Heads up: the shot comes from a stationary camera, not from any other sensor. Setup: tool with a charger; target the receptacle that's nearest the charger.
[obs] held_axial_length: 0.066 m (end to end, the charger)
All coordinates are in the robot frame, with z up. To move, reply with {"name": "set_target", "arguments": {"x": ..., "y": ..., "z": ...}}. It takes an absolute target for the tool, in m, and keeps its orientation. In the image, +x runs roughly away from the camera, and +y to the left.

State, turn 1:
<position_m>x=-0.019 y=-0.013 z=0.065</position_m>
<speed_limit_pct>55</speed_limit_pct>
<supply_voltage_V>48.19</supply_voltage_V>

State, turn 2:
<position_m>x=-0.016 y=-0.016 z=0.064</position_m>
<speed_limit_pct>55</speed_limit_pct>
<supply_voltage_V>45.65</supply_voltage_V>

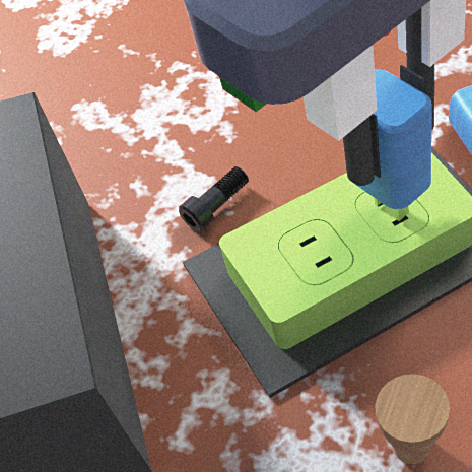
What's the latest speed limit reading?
55%
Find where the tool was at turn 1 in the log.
x=-0.019 y=-0.013 z=0.065
